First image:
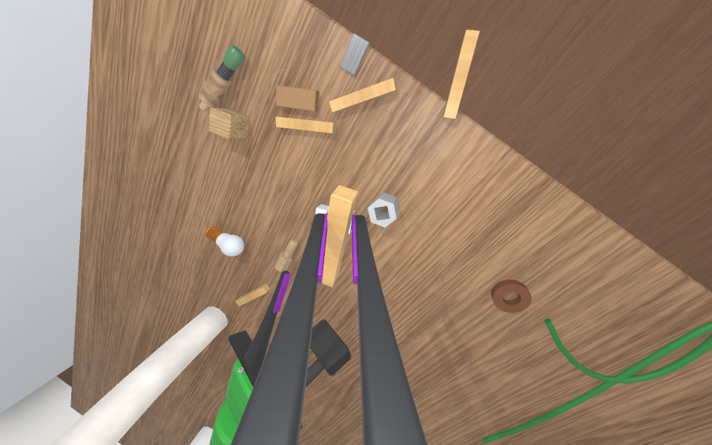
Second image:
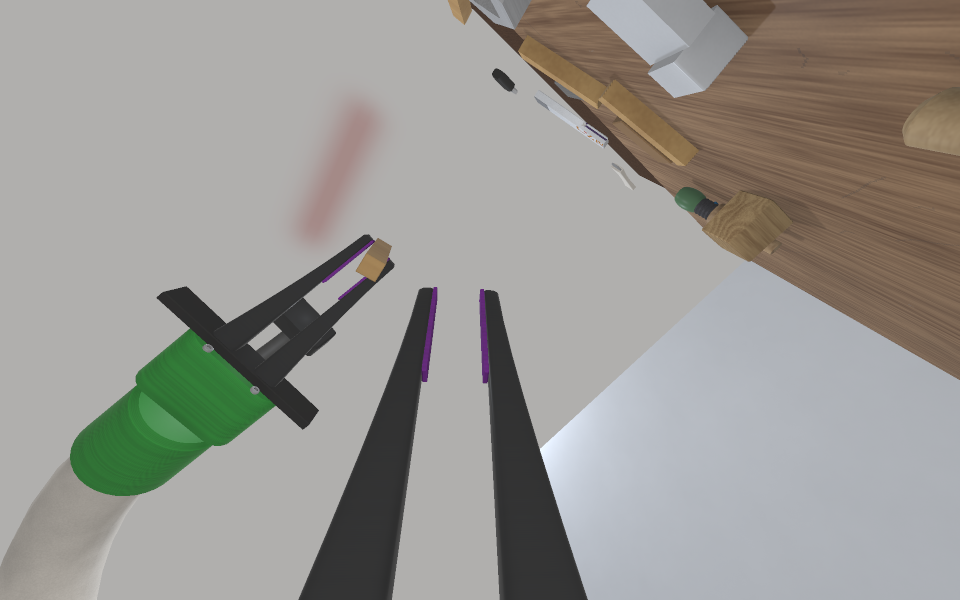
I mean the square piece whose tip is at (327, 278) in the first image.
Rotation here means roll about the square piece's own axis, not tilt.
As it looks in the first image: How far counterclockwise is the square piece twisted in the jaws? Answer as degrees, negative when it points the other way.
-19
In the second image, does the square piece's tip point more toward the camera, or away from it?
toward
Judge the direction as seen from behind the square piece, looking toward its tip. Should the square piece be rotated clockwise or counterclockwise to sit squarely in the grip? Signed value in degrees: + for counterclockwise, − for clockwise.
19
